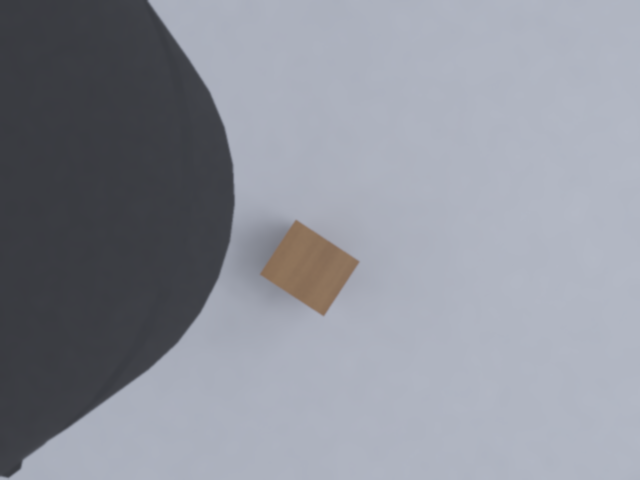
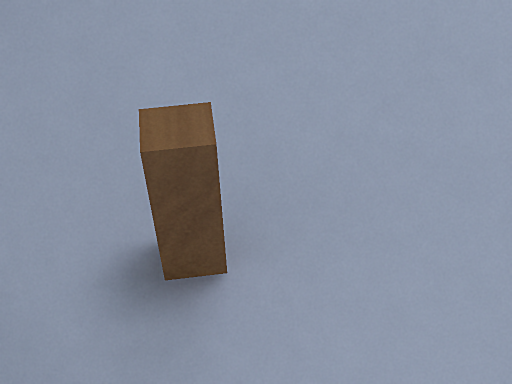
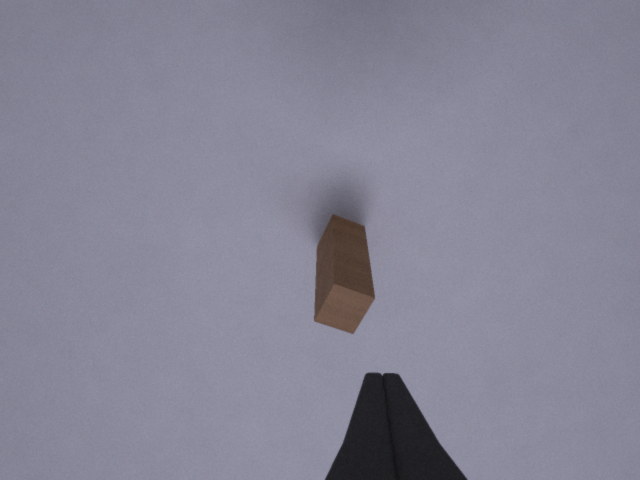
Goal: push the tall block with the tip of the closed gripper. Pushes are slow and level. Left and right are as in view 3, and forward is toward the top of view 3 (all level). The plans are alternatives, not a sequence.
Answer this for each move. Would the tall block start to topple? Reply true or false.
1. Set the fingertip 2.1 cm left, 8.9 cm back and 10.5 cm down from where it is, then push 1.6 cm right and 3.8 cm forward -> true
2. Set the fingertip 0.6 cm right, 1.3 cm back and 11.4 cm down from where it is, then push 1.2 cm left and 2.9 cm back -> true
